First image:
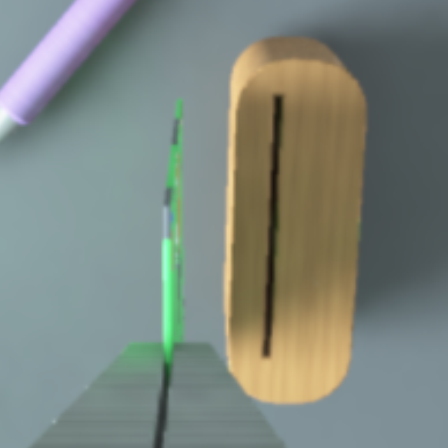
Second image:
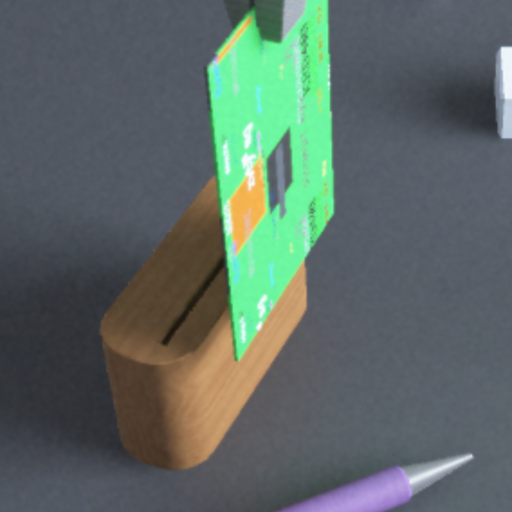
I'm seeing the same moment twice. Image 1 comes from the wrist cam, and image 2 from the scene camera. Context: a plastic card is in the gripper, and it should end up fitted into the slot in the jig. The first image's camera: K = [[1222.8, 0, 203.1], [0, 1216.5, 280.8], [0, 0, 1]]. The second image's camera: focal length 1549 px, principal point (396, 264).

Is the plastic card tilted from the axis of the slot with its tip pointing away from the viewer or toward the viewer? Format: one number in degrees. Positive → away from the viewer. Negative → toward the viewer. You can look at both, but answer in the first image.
0

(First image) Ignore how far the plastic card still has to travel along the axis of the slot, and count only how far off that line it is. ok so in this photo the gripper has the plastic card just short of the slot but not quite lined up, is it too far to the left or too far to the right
too far to the left

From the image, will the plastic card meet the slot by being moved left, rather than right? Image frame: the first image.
No
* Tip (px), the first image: (180, 232)
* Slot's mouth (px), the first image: (272, 230)
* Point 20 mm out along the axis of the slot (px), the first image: (278, 258)
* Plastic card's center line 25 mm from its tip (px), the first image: (178, 269)
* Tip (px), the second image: (286, 283)
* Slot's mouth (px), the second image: (218, 267)
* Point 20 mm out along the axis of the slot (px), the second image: (212, 208)
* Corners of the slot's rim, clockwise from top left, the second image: (265, 198), (270, 200), (167, 342), (161, 340)
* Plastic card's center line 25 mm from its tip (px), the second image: (281, 209)
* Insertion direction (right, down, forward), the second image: [-0.01, 0.70, 0.71]
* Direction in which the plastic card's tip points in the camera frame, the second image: [-0.01, 0.70, 0.71]
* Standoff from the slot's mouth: 1 mm
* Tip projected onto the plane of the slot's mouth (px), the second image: (286, 288)
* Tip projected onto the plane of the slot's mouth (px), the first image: (180, 231)
